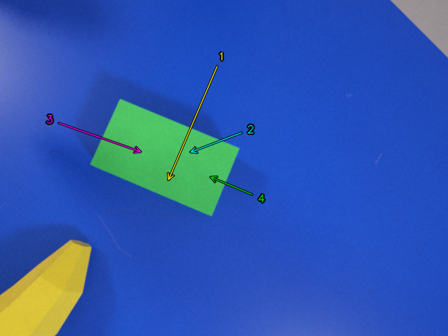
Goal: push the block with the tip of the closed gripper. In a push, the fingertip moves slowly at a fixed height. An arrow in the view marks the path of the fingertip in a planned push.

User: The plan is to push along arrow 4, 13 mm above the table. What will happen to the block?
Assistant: It slides along with almost no turn.
